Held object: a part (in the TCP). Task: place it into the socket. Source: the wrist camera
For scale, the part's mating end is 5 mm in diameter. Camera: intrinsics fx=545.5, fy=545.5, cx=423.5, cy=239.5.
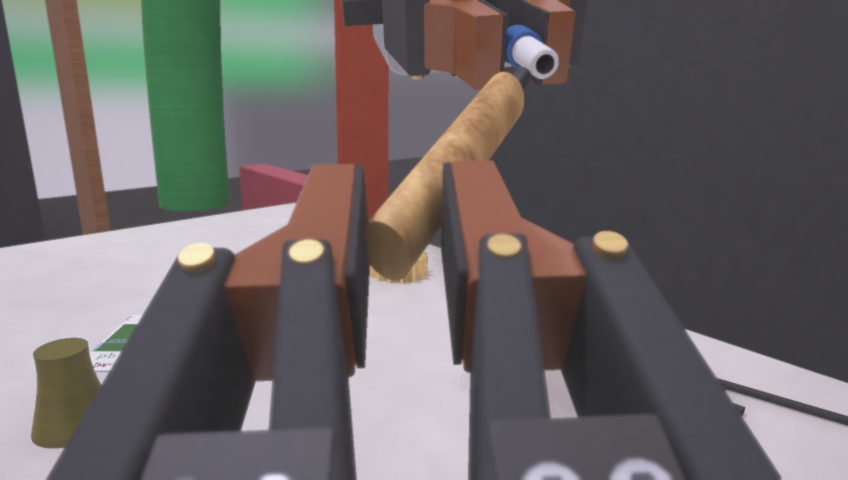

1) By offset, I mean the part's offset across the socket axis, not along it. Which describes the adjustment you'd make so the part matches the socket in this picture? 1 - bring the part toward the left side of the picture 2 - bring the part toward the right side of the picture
2

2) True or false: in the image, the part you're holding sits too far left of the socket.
True

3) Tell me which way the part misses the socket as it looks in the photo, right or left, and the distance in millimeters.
Left, 7 millimeters

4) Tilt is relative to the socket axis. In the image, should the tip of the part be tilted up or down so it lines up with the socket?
down

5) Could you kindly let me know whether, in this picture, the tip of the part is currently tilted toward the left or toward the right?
The tip is tilted toward the right.

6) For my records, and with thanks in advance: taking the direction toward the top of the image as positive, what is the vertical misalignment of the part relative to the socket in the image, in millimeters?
-2 mm

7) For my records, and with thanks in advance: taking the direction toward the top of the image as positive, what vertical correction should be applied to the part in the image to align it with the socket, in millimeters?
+2 mm

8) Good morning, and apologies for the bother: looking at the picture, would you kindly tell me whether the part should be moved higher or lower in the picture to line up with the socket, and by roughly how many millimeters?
Higher, by 2 mm
